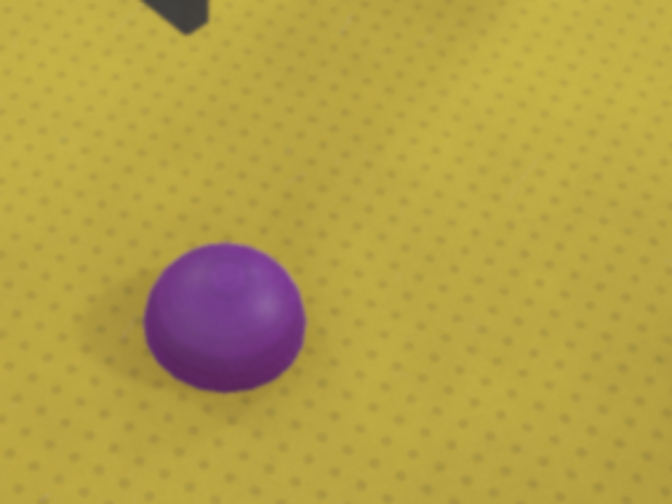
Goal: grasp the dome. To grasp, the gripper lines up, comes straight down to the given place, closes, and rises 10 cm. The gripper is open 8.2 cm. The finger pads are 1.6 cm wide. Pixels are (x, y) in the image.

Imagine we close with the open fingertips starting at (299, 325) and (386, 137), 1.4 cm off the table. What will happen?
A finger hits the dome on the way in.
